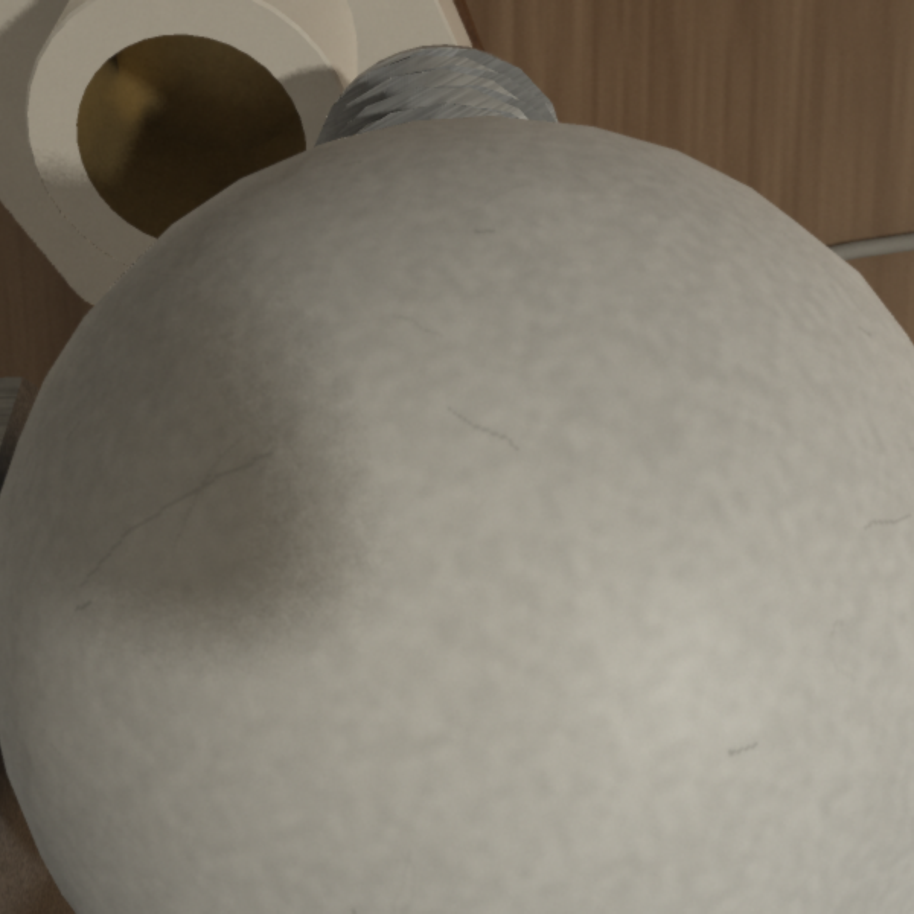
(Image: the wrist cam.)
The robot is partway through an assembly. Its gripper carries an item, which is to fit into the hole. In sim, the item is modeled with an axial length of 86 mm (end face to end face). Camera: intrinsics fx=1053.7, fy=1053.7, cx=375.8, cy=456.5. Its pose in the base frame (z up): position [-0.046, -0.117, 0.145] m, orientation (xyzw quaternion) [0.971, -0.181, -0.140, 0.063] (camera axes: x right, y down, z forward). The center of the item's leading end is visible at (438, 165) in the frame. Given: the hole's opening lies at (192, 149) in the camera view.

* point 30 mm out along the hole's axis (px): (155, 294)
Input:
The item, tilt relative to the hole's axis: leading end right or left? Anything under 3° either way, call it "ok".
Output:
ok
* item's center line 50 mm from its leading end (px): (464, 500)
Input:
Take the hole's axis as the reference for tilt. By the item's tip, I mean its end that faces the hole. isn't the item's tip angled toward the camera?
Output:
no
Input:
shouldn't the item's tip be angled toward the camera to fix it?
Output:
yes
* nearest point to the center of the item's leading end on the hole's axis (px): (175, 217)
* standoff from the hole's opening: 16 mm
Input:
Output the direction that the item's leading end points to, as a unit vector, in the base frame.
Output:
[0.00, 0.55, -0.84]
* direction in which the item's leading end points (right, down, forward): [0.01, -0.65, 0.76]
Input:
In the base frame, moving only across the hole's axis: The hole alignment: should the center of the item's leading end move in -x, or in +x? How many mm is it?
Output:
-x, 27 mm
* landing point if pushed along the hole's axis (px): (431, 100)
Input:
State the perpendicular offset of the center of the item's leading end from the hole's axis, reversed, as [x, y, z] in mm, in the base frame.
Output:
[-27.3, 5.8, 4.1]
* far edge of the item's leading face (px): (421, 265)
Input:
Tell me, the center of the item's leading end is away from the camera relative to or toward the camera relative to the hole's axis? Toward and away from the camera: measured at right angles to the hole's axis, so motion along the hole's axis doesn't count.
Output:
toward
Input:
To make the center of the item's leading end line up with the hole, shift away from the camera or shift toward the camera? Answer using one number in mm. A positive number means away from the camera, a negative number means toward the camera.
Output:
9
